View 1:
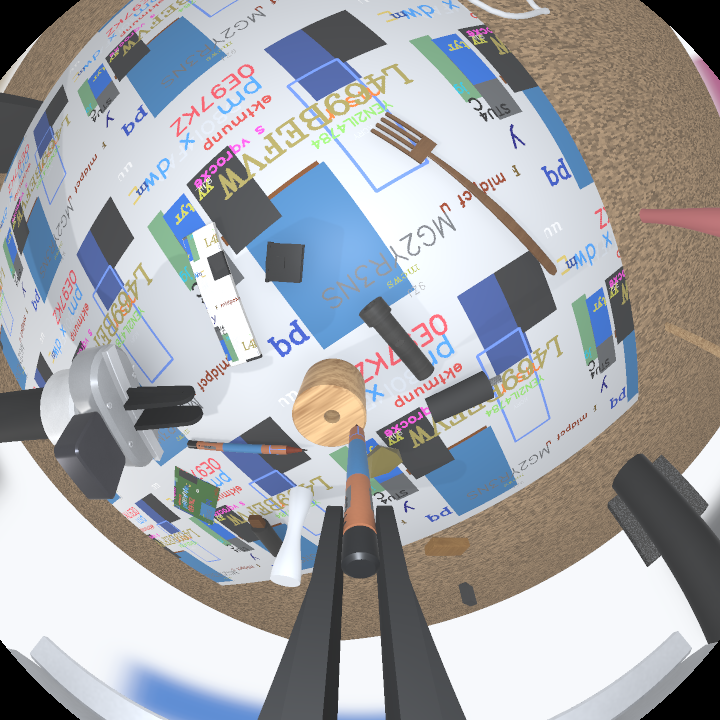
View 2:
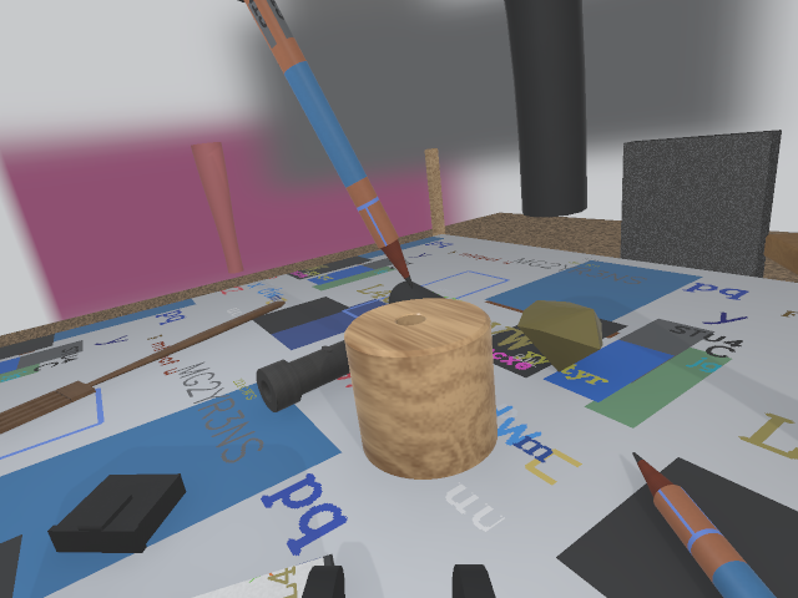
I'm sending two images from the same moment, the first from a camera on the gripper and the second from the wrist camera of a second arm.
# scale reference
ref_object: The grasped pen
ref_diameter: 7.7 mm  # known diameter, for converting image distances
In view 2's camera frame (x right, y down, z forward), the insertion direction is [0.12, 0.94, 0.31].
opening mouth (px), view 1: (332, 417)
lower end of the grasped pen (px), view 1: (356, 424)
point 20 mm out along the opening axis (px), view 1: (329, 437)
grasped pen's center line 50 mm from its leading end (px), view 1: (357, 455)
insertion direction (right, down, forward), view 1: [0.00, -0.38, 0.93]
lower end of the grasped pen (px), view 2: (412, 287)
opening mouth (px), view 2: (410, 319)
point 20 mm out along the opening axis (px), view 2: (403, 256)
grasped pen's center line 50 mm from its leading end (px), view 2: (338, 149)
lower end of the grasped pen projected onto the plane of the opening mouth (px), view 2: (414, 303)
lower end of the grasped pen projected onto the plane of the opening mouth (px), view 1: (356, 419)
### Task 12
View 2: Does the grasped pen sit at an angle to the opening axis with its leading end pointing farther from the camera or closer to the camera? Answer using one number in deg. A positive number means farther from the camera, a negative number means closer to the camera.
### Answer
-1.4
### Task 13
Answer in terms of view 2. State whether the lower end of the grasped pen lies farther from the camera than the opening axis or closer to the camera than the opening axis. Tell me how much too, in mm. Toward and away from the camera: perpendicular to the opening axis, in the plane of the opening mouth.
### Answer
farther, 14.4 mm
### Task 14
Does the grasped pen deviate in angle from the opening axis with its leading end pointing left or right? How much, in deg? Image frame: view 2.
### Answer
right, 20.7 degrees
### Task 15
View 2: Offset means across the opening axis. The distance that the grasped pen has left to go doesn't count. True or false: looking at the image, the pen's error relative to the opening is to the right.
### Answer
True
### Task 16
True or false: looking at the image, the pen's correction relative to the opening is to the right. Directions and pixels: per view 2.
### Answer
False
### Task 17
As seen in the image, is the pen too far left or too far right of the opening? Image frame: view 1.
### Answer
Too far right
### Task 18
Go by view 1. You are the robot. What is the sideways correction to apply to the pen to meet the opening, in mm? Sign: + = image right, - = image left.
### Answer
-14.5 mm
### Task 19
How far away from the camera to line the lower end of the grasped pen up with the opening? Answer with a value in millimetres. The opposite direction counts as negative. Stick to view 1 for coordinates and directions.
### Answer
-0.1
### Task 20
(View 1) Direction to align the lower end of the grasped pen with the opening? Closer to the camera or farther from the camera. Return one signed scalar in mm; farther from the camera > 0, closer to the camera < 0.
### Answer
-0.1
